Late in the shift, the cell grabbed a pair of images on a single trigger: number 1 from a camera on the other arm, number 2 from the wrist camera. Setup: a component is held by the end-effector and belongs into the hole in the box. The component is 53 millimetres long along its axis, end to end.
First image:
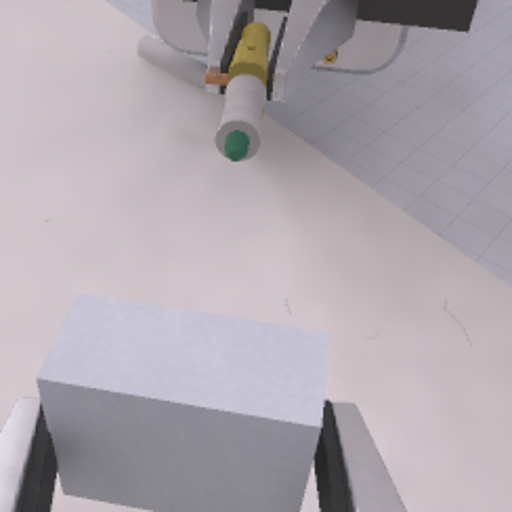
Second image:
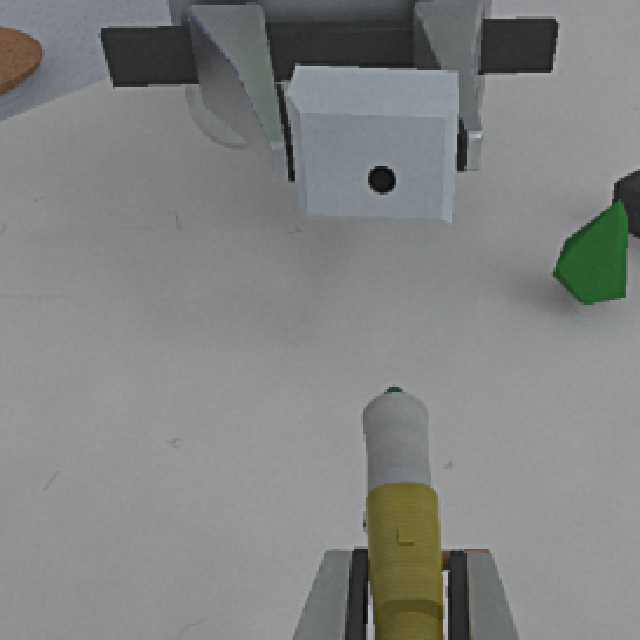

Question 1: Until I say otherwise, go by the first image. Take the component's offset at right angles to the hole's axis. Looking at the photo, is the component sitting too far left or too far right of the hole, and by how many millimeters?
Too far left, 3.5 mm
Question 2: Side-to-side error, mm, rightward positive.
-3.5 mm
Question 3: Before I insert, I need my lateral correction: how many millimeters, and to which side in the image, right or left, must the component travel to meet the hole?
3.5 mm, right
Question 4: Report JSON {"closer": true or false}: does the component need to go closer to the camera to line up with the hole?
{"closer": true}
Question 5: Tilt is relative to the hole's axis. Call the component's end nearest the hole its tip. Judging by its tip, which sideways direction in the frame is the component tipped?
Right
